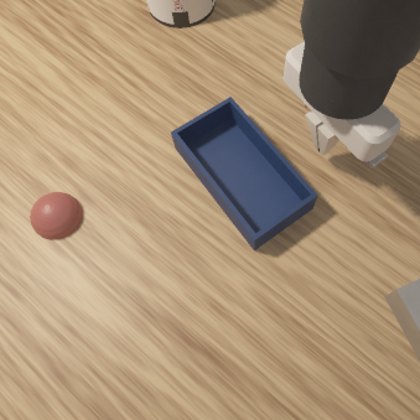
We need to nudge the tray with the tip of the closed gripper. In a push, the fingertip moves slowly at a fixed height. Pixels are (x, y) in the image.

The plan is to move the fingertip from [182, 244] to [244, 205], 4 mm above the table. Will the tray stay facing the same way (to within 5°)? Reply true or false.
false
